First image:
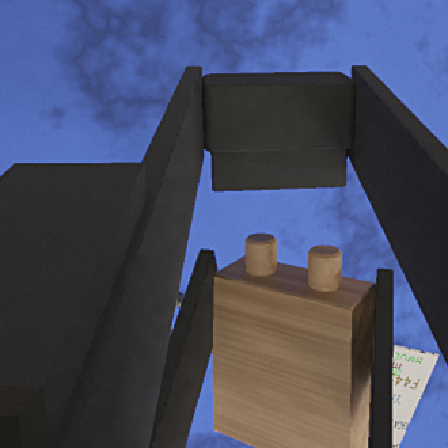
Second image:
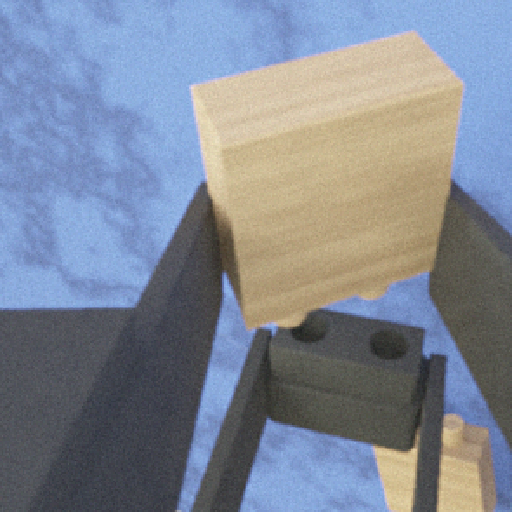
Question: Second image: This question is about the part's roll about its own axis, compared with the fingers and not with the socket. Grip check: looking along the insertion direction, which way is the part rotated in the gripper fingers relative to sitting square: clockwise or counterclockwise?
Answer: Counterclockwise
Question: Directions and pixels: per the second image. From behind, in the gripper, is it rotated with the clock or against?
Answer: against
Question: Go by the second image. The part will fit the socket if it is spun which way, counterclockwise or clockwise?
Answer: clockwise
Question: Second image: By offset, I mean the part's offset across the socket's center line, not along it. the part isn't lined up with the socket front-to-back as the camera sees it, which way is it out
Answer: forward, toward the camera
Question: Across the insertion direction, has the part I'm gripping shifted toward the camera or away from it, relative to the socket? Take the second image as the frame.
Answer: It has shifted toward the camera.
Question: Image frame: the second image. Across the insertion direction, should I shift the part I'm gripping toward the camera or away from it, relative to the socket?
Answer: I should shift it away from the camera.
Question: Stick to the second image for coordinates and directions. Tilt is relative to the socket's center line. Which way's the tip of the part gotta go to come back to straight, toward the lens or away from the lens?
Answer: Toward
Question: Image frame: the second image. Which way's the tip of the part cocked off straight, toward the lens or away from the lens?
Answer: Away
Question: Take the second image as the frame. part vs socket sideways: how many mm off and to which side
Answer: 4 mm, left
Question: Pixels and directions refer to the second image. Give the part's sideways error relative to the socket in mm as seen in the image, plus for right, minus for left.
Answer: -4 mm
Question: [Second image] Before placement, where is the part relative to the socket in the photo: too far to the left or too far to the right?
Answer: It's too far to the left.
